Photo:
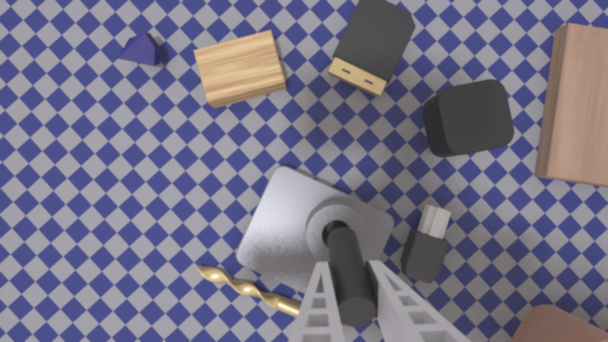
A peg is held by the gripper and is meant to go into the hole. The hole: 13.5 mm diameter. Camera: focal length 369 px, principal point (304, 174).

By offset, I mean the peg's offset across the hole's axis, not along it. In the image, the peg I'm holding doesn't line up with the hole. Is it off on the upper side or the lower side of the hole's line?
lower

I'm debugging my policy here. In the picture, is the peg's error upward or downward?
Downward
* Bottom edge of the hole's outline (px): (336, 250)
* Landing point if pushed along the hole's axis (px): (340, 237)
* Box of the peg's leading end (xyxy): [327, 227, 357, 252]

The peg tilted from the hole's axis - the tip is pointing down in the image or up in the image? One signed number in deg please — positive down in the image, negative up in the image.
-25

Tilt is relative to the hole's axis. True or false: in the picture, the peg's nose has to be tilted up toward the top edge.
False
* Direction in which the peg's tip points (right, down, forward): [-0.02, -0.41, 0.91]
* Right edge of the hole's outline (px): (352, 235)
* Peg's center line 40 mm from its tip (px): (355, 309)
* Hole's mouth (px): (336, 235)
